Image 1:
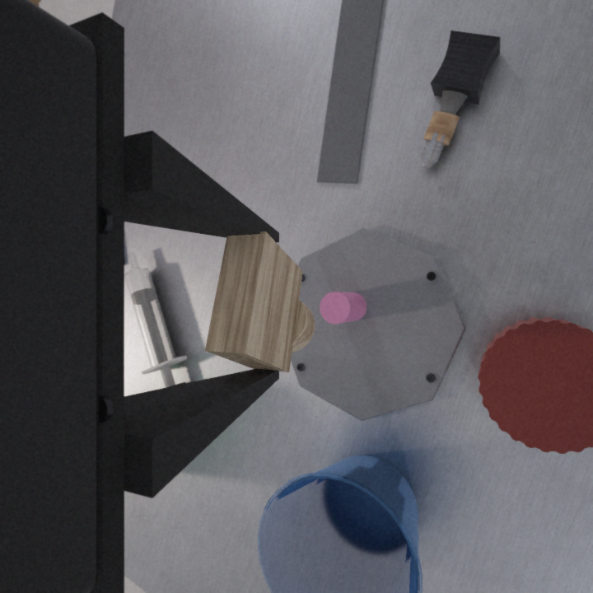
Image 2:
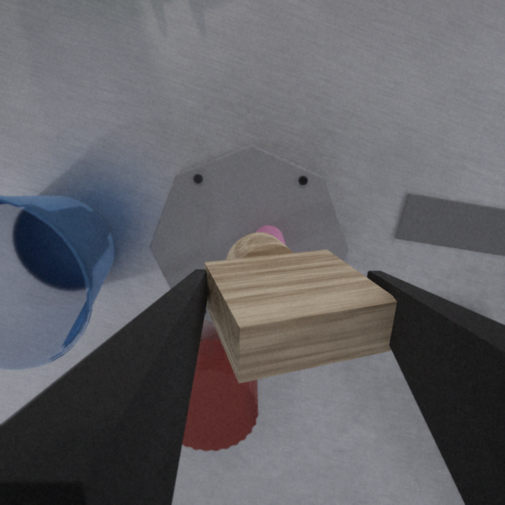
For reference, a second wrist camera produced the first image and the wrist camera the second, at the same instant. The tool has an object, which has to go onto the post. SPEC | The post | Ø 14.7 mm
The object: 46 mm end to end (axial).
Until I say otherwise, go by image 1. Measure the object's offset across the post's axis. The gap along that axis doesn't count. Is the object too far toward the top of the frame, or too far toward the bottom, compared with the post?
Too far toward the bottom

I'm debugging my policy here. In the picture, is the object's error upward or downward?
Downward

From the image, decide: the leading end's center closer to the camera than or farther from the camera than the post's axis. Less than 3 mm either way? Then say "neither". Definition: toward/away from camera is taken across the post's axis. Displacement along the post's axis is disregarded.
Farther

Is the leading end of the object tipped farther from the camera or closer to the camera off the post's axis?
Farther

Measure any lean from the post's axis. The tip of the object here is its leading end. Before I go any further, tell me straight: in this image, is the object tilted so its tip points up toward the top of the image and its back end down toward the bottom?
No

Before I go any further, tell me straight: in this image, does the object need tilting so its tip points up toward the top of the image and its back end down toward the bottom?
Yes

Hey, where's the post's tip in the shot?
(334, 307)

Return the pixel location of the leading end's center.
(290, 326)

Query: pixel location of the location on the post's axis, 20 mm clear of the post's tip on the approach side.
(318, 309)

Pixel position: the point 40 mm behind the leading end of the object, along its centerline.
(244, 295)

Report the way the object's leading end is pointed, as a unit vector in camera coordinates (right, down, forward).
[0.35, 0.31, 0.88]

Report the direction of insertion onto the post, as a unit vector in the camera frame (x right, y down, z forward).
[0.42, 0.00, 0.91]

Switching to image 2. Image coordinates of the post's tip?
(271, 258)

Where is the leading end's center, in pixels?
(255, 262)

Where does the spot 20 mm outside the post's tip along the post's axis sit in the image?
(274, 277)

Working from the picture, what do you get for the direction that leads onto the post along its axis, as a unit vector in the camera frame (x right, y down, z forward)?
[-0.01, -0.32, 0.95]

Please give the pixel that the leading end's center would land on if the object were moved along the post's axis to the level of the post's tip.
(254, 238)

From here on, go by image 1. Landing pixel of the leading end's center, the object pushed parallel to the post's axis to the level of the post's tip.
(317, 322)

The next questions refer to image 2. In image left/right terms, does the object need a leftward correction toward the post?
No

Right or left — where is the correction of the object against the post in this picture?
Right
